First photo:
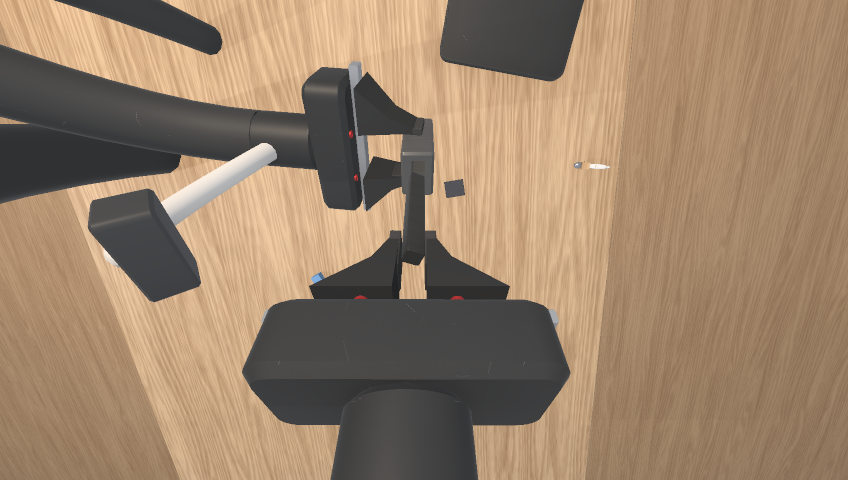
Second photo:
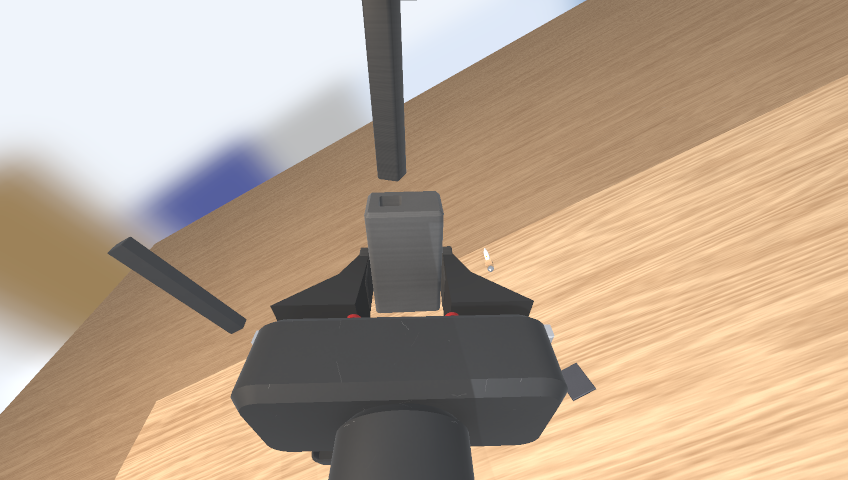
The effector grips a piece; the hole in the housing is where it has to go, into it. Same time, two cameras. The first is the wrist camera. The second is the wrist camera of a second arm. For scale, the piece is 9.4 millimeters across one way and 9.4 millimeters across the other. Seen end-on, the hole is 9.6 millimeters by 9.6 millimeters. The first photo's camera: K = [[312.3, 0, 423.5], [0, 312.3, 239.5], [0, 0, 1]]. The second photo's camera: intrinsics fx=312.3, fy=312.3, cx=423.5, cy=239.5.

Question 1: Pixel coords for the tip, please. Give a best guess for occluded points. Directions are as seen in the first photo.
(415, 179)

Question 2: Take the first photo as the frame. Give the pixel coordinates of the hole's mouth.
(418, 167)

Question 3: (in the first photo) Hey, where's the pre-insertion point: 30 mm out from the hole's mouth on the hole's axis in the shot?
(417, 193)

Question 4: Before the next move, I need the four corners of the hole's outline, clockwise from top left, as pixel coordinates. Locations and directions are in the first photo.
(411, 161), (425, 161), (425, 174), (411, 174)

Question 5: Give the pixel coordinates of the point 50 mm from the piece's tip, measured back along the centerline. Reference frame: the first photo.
(413, 231)

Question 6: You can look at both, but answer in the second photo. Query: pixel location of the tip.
(392, 176)

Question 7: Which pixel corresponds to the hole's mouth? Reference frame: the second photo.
(390, 200)

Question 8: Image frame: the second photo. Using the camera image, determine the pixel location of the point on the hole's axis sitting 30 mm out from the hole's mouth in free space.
(385, 129)

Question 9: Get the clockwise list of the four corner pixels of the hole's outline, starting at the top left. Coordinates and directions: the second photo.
(379, 196), (401, 195), (401, 205), (378, 206)

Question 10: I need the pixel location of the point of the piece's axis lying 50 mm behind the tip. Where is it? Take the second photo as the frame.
(383, 26)

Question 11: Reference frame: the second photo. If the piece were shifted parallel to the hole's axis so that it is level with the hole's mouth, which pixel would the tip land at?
(393, 202)

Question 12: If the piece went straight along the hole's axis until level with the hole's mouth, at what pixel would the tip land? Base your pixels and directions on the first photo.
(416, 170)

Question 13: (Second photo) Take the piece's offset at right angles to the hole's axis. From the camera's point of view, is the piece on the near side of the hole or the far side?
The near side.

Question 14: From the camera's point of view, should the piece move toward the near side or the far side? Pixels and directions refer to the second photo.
Toward the far side.

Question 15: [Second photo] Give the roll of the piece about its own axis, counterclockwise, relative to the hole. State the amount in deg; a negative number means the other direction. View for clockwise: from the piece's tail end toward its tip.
-21

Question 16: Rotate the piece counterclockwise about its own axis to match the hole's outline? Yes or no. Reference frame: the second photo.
yes

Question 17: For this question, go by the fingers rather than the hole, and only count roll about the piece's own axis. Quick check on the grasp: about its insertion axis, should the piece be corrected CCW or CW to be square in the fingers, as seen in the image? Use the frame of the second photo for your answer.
CCW

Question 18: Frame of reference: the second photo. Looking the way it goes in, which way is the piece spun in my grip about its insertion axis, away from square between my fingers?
Clockwise
